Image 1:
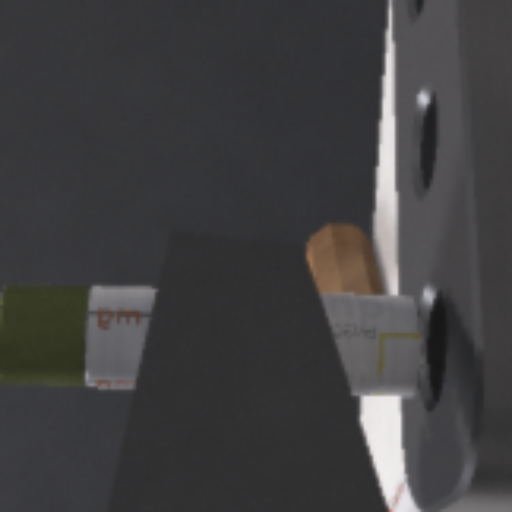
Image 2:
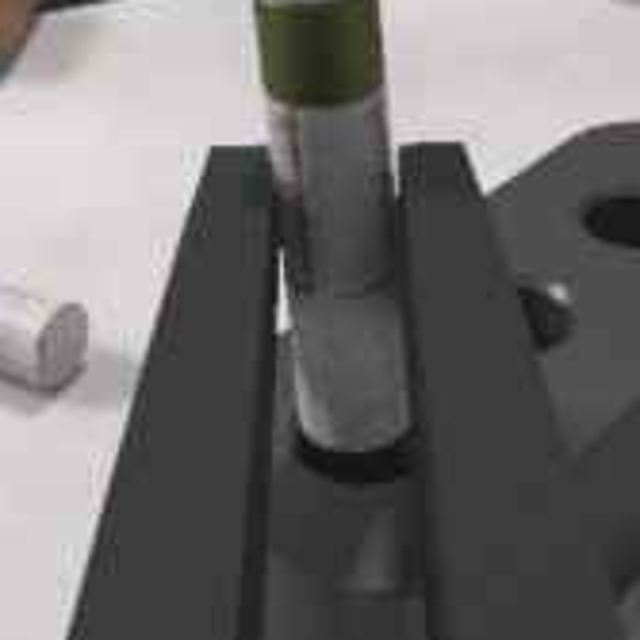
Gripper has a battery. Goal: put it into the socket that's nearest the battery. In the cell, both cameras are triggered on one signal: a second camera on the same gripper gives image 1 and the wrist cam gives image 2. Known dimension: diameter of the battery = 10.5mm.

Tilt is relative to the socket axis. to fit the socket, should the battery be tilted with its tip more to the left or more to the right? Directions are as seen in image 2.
left

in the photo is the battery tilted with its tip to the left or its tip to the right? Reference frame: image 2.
right

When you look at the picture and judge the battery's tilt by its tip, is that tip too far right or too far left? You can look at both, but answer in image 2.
The tip is too far right.
